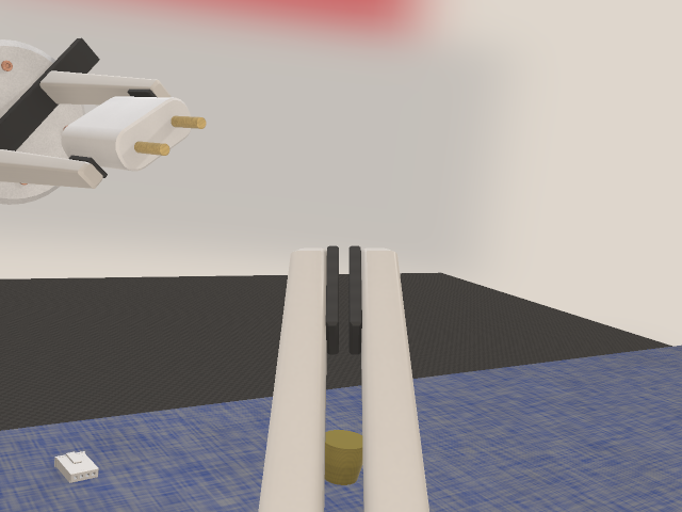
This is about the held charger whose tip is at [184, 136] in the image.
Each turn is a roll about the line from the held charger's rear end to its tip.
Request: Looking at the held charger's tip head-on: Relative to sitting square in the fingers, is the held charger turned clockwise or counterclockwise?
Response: Clockwise
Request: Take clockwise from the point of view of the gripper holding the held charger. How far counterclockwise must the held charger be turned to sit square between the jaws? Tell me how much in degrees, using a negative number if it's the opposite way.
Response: -15
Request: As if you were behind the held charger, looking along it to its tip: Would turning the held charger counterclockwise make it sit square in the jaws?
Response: No
